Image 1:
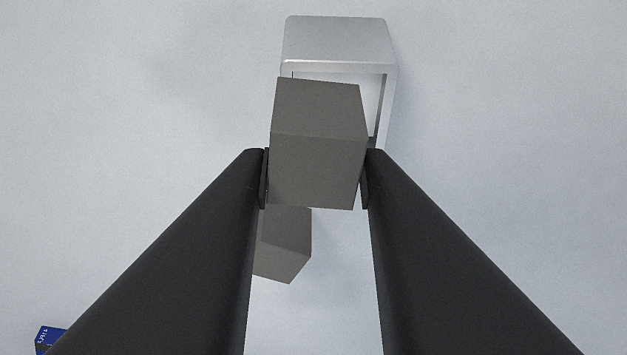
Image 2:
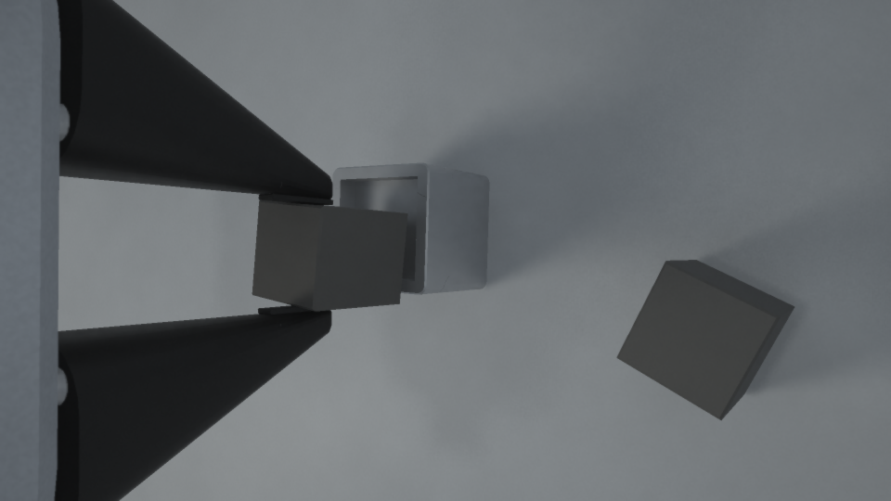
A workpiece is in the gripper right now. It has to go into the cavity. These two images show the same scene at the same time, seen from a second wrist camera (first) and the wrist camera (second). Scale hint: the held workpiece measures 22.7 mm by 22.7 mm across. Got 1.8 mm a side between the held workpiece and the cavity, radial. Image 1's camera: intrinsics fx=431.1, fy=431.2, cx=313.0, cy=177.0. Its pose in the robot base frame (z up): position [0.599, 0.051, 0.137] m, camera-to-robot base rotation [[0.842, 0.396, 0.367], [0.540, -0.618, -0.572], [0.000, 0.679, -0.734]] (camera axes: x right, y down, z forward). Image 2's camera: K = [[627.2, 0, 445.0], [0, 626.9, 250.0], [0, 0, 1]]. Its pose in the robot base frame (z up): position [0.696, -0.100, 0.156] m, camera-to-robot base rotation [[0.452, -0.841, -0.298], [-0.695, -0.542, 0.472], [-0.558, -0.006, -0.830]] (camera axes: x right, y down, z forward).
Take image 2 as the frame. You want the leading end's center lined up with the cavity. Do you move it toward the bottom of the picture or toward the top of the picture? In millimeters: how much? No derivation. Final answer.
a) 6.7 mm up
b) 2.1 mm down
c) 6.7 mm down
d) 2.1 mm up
a
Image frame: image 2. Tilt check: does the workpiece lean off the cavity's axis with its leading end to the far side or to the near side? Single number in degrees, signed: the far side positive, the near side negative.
-3.8
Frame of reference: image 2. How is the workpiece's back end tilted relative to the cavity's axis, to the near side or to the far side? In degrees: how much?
far side, 3.8 degrees
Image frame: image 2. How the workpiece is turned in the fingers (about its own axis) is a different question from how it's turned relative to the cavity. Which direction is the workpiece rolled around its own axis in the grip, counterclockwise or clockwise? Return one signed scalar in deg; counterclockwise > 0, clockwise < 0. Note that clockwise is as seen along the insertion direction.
-6.3
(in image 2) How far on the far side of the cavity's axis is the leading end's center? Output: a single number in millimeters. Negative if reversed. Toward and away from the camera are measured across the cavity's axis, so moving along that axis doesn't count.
-0.2
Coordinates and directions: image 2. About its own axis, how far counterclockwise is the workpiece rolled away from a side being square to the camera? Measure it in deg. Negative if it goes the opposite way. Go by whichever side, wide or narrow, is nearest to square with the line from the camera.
-6.3
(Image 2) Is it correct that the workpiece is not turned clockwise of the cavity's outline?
No
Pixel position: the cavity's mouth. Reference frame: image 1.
(336, 112)
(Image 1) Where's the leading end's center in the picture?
(314, 115)
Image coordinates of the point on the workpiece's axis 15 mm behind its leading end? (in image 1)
(314, 144)
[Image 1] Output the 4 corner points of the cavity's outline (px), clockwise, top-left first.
(292, 71), (387, 73), (375, 148), (292, 146)
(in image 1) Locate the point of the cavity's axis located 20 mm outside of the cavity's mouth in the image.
(339, 155)
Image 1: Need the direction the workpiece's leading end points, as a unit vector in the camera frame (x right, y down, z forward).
[0.00, -0.63, 0.78]
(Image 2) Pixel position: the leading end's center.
(372, 253)
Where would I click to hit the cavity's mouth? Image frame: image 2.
(376, 228)
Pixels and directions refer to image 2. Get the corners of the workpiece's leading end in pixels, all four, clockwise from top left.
(347, 209), (407, 215), (399, 301), (340, 288)
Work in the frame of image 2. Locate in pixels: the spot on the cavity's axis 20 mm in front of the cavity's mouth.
(320, 225)
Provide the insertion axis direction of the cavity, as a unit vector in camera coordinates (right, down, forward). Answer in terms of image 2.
[0.56, 0.01, 0.83]
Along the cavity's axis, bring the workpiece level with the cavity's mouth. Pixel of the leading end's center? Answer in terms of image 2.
(375, 253)
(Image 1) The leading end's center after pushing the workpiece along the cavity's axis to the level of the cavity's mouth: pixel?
(314, 112)
